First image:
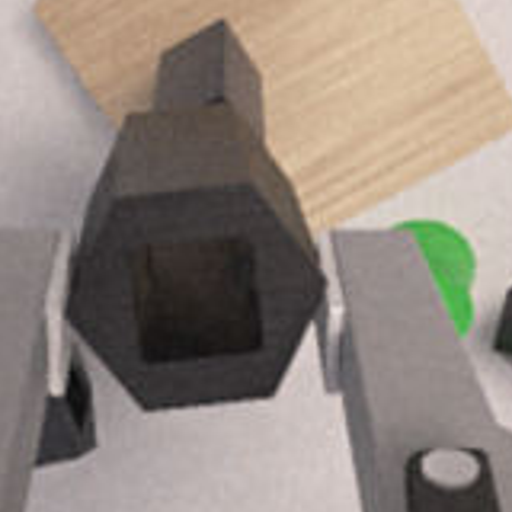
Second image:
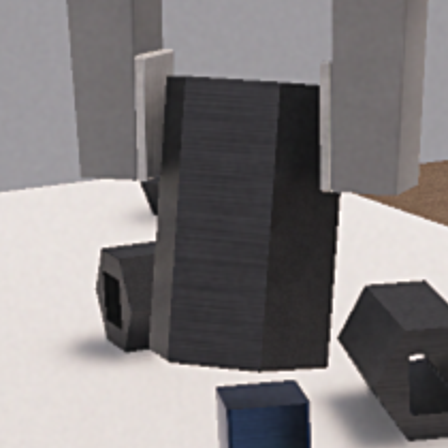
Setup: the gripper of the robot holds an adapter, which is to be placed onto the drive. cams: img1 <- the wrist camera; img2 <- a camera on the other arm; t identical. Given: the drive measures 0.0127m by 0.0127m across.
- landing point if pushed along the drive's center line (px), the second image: [239, 399]

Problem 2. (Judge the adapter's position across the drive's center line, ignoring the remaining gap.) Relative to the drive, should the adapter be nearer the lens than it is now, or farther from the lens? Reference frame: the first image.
Nearer

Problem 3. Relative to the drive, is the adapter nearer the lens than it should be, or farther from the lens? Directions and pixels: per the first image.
Farther

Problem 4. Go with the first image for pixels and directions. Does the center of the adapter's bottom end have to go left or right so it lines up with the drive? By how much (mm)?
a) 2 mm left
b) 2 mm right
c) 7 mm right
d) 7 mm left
b

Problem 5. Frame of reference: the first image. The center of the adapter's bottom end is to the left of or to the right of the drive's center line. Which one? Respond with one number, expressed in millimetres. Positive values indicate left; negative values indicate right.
2

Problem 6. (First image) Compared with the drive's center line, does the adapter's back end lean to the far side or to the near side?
near side

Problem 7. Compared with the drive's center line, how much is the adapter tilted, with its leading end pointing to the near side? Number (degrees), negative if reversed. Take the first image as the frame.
-11
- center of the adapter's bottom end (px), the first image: [189, 194]
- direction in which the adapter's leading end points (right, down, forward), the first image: [-0.03, -0.22, 0.98]
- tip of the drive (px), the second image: [262, 394]
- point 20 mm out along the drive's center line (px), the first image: [204, 218]
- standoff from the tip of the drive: 6 mm
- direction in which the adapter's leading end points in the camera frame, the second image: [-0.07, 0.99, 0.10]
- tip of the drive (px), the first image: [207, 152]

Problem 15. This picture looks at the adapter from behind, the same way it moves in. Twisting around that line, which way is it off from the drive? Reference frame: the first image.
Clockwise.
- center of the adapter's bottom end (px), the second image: [237, 359]
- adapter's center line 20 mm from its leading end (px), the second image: [246, 225]

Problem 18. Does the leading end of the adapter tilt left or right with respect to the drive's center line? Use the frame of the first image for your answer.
left
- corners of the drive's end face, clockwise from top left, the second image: [214, 386], [295, 379], [311, 402], [226, 410]
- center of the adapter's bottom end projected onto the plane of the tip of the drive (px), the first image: [190, 174]
